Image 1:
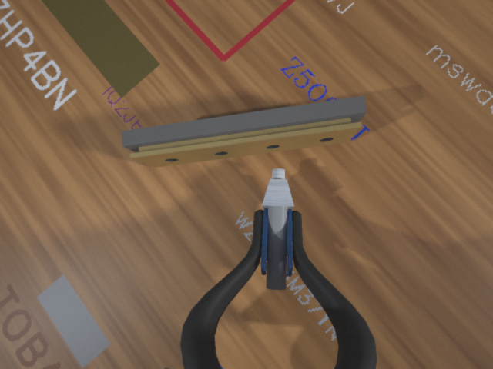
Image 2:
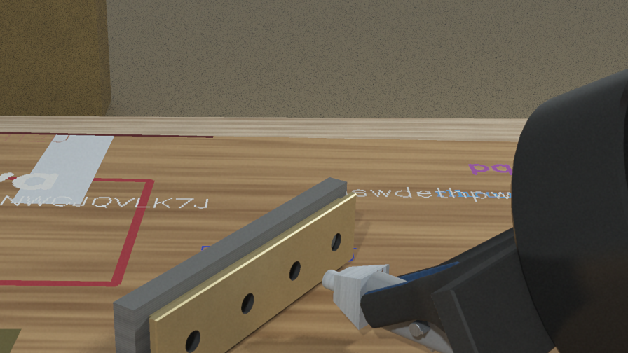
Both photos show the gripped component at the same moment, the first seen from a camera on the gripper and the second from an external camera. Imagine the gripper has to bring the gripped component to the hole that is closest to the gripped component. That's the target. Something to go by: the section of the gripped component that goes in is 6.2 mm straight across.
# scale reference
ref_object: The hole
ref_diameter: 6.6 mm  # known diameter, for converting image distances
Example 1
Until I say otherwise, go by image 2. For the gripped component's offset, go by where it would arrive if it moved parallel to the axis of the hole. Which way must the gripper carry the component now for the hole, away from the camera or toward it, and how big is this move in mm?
Toward the camera, 1 mm.
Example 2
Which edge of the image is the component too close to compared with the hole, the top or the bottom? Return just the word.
top
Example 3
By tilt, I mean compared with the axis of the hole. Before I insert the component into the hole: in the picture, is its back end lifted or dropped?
Dropped
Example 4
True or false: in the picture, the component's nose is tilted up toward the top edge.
True
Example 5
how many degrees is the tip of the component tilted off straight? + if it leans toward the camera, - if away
-8°
